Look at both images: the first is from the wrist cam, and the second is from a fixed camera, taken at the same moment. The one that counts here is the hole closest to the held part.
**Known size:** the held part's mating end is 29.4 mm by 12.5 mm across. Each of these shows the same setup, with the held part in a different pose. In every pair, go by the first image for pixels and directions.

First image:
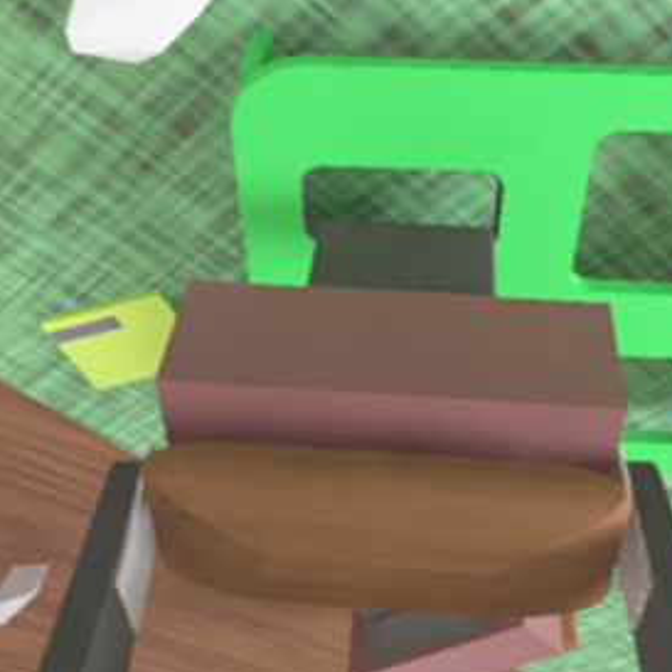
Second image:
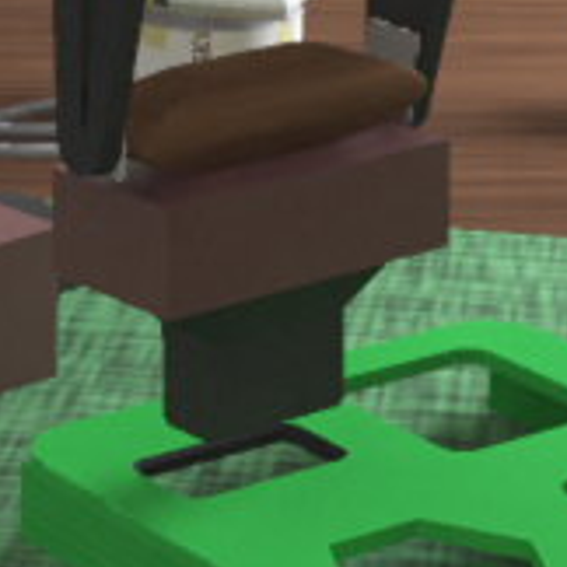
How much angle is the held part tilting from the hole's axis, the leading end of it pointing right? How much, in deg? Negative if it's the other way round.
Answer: 1

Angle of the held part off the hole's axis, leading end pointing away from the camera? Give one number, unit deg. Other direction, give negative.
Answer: 3

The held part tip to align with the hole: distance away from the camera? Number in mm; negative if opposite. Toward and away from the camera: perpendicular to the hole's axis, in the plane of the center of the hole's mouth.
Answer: -2

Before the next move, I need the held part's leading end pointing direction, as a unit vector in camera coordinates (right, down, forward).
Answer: [0.08, -0.56, 0.82]

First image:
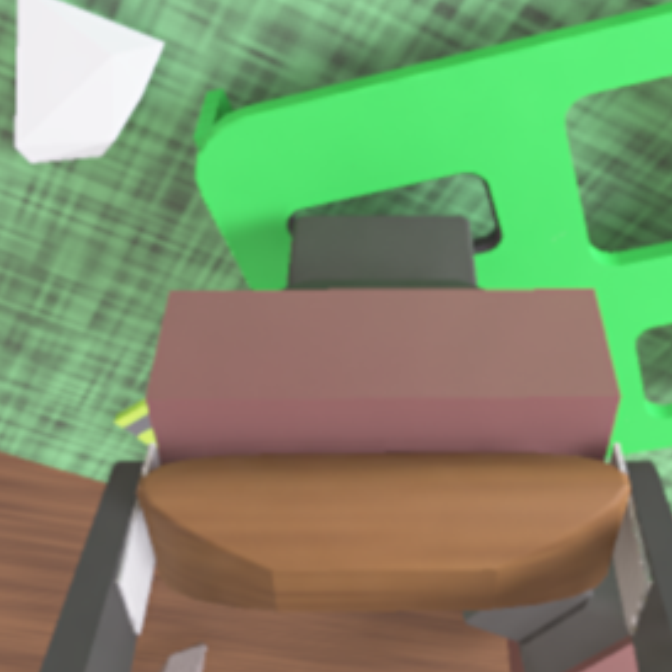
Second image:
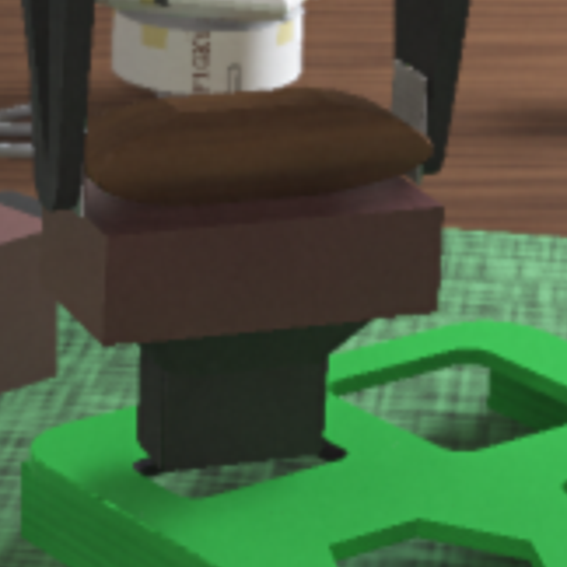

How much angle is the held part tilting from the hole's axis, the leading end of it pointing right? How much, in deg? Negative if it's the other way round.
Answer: -1

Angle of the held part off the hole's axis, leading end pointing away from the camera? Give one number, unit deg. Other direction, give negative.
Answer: 1

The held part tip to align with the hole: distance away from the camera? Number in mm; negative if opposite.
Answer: -1

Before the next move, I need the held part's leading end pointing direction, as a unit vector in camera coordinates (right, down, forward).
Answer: [-0.01, -0.59, 0.81]

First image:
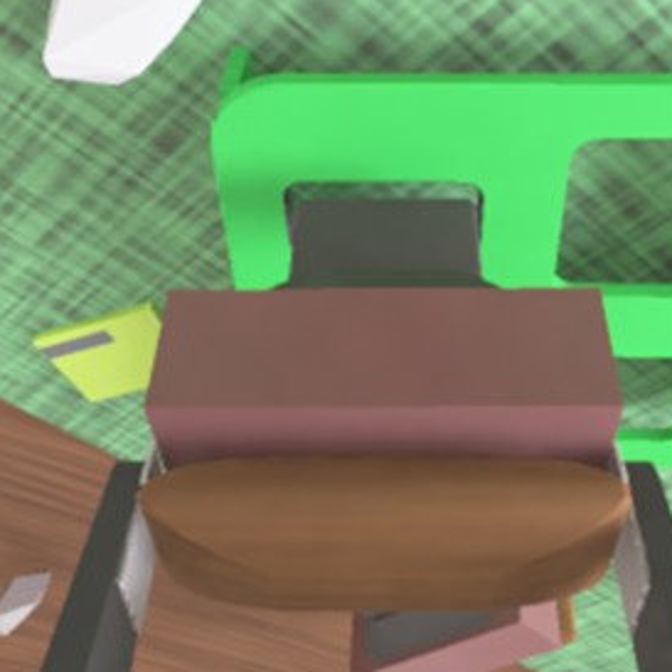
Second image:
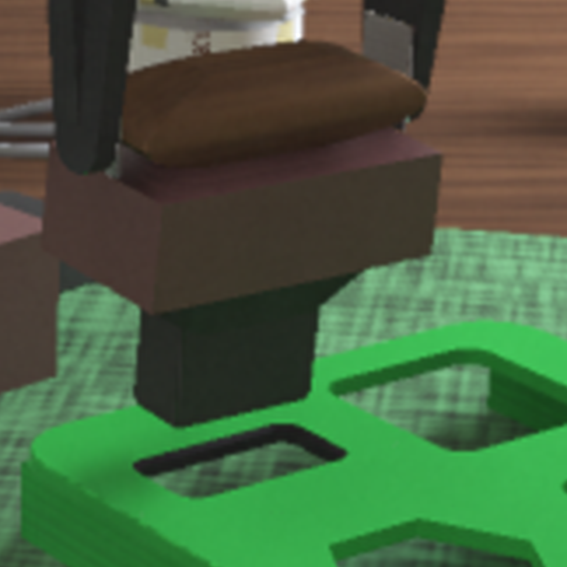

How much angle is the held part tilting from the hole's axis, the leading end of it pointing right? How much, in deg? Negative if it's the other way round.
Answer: -2

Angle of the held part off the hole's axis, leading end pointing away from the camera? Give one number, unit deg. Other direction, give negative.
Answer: -3

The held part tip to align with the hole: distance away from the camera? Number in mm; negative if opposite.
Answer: 7

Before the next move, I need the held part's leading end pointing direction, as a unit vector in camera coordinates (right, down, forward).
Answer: [0.01, -0.66, 0.75]
